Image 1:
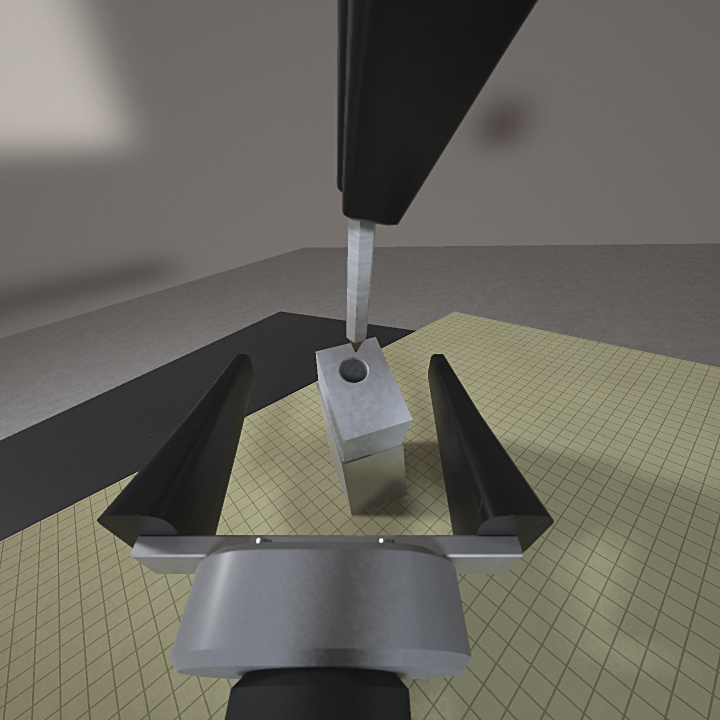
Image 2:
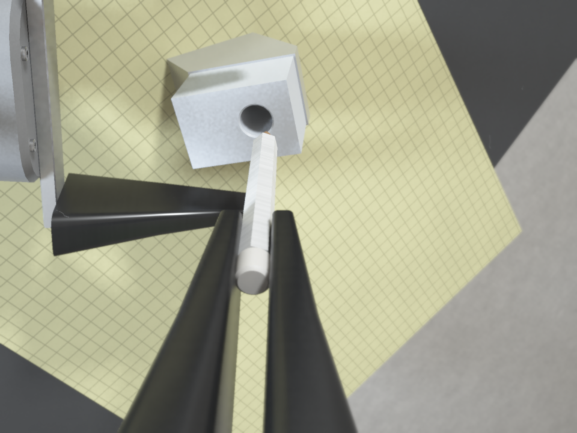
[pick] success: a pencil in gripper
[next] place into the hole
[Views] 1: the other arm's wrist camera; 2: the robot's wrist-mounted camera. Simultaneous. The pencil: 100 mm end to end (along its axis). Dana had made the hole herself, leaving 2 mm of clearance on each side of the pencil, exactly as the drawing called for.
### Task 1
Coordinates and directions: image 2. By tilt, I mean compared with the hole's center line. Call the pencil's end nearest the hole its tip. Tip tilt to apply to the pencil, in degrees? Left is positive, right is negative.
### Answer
-5°
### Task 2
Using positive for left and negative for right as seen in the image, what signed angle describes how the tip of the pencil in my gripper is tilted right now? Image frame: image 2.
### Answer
5°
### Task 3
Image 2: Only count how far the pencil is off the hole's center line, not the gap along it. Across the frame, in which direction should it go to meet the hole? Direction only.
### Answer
left
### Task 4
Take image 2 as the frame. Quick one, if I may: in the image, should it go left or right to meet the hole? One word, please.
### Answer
left
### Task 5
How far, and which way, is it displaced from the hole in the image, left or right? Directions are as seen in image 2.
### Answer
5.5 mm right
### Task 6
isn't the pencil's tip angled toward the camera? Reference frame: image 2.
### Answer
no
